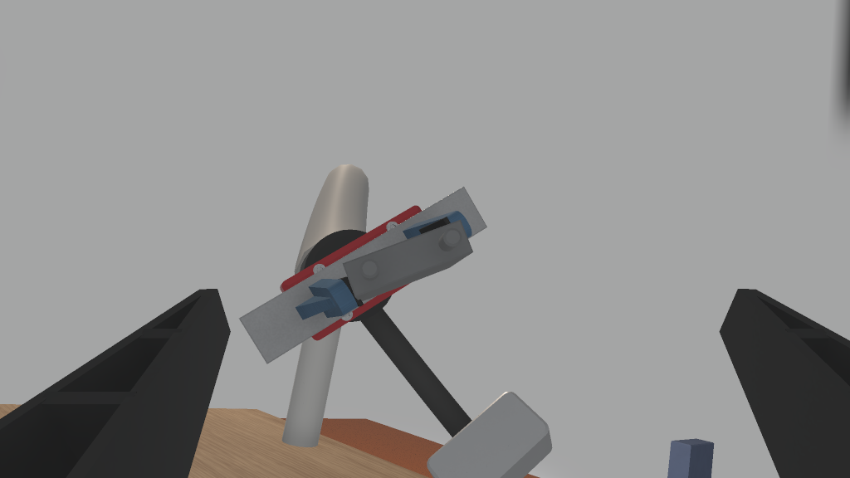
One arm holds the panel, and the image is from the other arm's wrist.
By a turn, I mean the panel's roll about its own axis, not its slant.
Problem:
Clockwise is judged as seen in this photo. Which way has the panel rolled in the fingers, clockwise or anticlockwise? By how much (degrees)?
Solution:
11° clockwise
